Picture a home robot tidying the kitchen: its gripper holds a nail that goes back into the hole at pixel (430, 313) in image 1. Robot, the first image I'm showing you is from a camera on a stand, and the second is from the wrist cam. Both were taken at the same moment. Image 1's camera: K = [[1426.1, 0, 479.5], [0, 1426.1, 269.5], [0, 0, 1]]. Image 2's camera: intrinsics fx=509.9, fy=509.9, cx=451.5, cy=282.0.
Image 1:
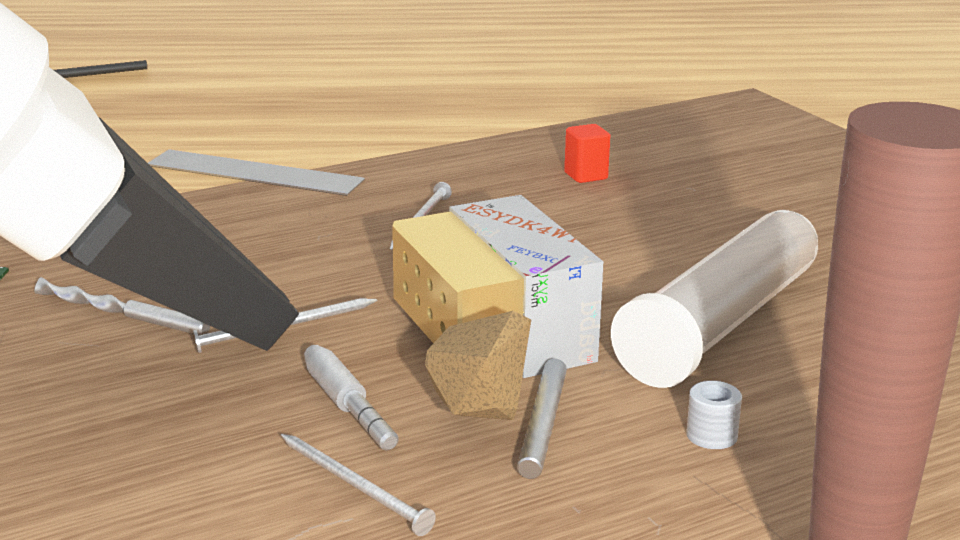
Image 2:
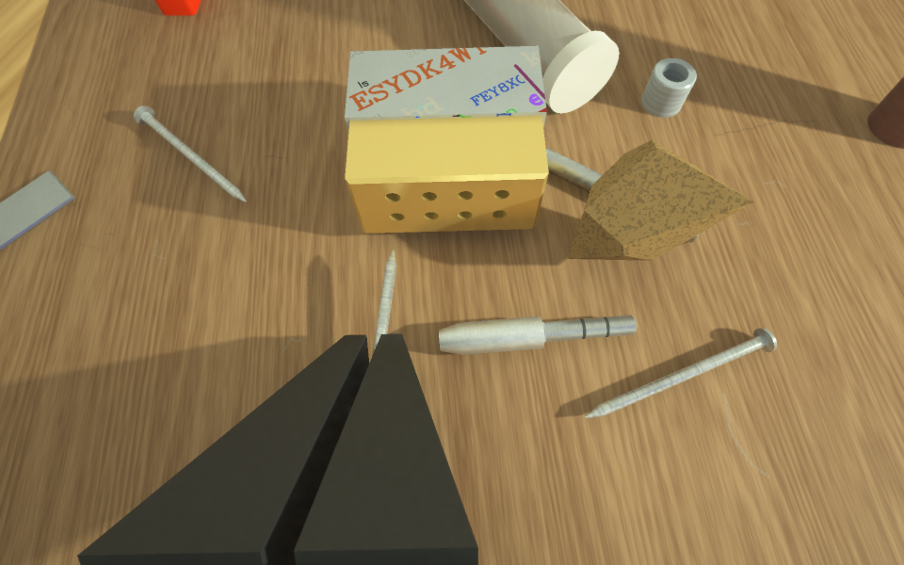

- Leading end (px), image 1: (377, 300)
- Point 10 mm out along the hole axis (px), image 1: (402, 319)
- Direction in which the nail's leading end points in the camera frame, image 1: [0.95, -0.22, 0.23]
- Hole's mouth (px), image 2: (465, 215)
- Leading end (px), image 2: (393, 250)
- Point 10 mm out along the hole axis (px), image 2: (466, 241)
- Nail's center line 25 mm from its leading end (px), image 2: (382, 324)
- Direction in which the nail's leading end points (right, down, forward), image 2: [0.10, -0.94, 0.31]
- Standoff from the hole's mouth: 10 mm
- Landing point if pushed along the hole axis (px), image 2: (394, 223)
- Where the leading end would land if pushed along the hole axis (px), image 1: (404, 294)
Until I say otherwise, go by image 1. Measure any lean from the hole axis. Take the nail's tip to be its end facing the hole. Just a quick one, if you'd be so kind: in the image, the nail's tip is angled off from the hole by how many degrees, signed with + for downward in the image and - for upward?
-2.2°
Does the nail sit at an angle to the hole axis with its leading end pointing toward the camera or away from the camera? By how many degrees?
Toward, 9.0 degrees
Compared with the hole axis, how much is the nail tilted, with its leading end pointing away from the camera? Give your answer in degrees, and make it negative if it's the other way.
-9.0
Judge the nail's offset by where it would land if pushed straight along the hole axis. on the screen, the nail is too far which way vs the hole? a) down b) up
b
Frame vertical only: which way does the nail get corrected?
Toward the bottom
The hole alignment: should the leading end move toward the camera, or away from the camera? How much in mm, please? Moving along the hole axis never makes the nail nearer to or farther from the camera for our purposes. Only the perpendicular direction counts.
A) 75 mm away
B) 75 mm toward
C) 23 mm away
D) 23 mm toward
D
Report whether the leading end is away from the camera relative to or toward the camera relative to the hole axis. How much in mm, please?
Away, 23 mm
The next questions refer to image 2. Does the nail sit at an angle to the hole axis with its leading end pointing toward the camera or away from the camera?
Toward
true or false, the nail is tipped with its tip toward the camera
true
